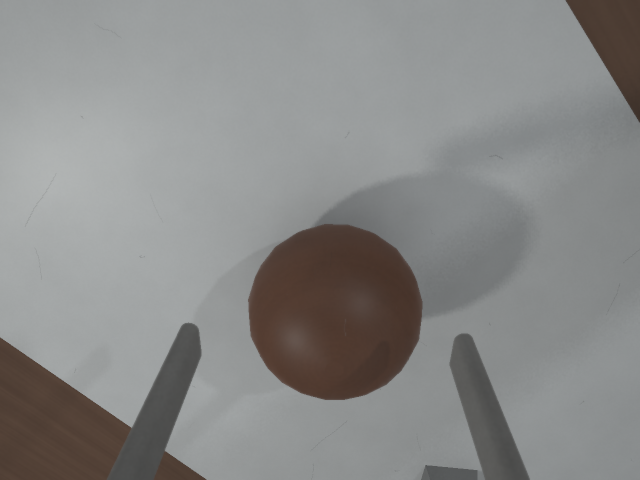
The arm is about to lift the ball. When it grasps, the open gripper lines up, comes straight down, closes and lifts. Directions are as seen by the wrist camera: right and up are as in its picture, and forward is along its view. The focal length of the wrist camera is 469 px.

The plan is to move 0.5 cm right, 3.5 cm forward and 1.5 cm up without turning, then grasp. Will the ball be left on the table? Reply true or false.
true

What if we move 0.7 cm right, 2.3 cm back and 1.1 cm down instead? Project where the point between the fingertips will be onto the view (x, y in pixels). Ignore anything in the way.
[354, 409]

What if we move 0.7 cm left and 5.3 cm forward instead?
[306, 315]
